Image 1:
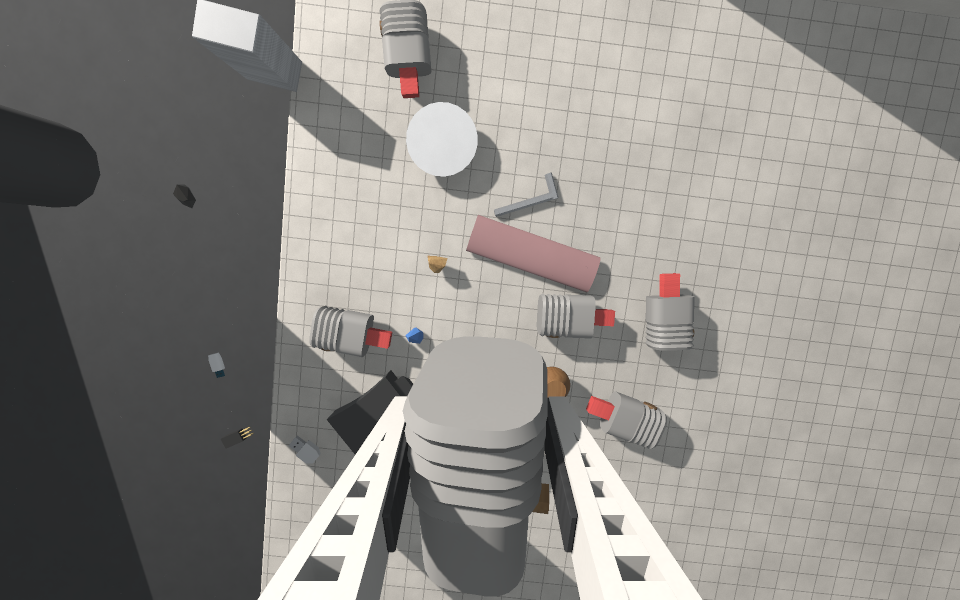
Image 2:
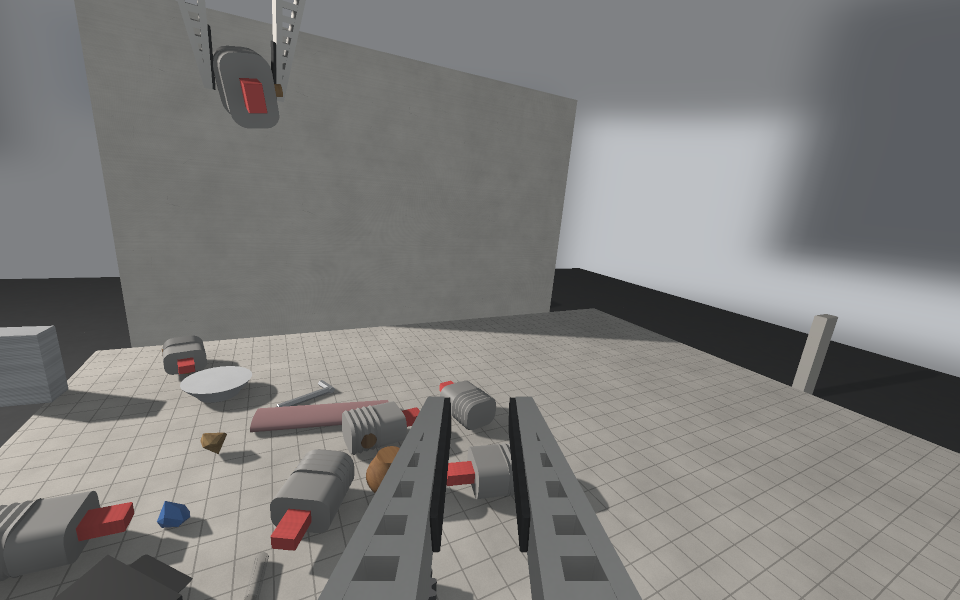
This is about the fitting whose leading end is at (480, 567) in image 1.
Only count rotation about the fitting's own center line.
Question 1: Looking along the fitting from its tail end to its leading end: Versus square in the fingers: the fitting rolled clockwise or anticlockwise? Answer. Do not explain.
Clockwise
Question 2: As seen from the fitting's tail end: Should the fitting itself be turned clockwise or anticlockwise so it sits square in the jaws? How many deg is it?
Anticlockwise, 9°
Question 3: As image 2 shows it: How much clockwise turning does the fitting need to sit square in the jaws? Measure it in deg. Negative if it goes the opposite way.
9
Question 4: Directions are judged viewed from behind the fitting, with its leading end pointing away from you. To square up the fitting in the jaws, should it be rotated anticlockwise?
Yes
